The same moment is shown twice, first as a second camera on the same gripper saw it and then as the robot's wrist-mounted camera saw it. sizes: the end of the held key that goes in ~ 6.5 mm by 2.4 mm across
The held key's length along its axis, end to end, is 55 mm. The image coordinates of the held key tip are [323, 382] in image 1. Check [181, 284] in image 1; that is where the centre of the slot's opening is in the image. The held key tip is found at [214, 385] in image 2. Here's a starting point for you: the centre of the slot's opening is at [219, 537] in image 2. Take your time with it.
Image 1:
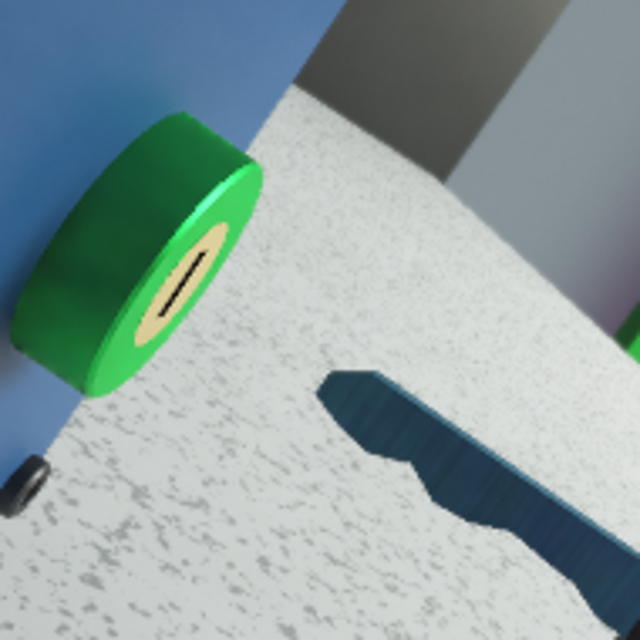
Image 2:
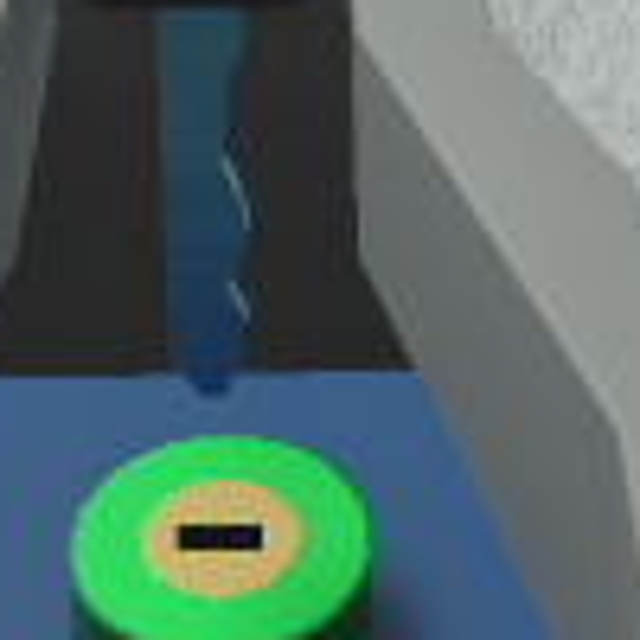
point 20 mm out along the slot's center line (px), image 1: [381, 422]
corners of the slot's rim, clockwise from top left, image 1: [199, 251], [208, 249], [164, 315], [154, 319]
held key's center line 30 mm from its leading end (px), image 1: [613, 582]
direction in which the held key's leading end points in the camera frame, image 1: [-0.81, -0.57, -0.10]
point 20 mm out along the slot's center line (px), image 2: [211, 319]
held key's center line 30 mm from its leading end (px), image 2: [201, 38]
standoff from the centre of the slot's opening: 0.0141 m
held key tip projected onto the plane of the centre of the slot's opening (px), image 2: [219, 537]
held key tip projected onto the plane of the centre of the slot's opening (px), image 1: [181, 284]

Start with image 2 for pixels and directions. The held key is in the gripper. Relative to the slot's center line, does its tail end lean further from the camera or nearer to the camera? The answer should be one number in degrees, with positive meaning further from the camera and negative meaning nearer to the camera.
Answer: 0.0

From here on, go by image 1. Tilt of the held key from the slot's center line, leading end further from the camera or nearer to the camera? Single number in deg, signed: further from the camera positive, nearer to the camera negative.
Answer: 0.0
